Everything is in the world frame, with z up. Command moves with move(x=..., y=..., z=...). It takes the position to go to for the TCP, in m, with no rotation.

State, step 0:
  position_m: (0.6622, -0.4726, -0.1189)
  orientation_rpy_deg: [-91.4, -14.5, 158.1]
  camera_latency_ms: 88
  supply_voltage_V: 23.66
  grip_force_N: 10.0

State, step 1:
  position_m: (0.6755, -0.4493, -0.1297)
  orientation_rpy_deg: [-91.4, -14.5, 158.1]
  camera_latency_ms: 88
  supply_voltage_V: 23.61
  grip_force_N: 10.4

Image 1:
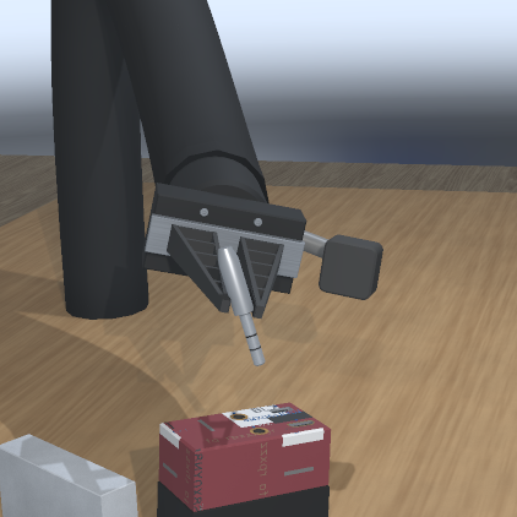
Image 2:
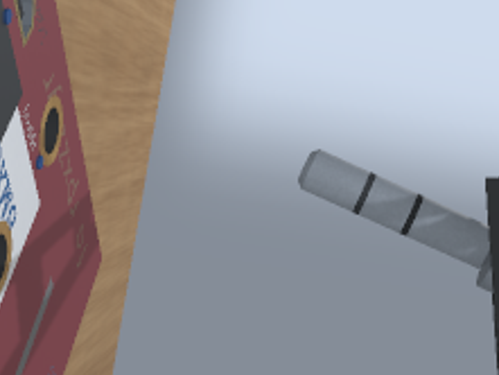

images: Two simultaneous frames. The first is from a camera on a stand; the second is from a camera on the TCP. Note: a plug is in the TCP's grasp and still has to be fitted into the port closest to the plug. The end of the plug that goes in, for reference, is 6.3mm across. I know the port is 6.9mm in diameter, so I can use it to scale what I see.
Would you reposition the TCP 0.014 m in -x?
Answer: move(x=0.6615, y=-0.4493, z=-0.1297)
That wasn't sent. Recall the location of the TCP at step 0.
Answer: (0.6622, -0.4726, -0.1189)
